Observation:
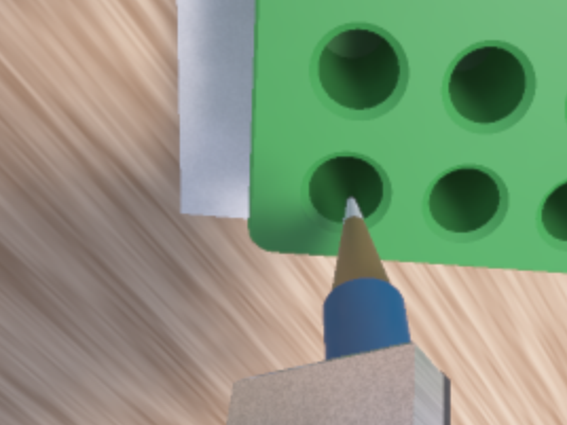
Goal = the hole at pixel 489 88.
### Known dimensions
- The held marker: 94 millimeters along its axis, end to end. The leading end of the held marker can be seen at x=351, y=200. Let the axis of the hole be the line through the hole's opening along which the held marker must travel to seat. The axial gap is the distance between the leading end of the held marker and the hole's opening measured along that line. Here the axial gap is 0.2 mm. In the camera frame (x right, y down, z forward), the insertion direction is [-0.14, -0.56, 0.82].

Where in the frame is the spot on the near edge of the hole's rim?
x=480, y=50
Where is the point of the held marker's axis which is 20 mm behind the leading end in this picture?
x=359, y=272
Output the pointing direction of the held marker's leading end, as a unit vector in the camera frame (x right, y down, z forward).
[-0.15, -0.68, 0.72]
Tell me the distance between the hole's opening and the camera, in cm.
13.8 cm
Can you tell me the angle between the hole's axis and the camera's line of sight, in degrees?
22
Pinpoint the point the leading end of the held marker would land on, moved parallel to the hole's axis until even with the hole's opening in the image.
x=351, y=200
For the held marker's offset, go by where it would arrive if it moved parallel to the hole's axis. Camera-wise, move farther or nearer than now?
Nearer
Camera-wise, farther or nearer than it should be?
Farther
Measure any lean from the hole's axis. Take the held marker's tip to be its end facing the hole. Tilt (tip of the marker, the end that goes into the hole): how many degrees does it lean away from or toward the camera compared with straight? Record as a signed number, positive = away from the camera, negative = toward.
-9°
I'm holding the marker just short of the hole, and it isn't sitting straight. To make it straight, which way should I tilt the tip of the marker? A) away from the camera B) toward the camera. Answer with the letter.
A
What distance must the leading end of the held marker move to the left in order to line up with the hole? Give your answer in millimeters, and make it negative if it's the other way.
-29
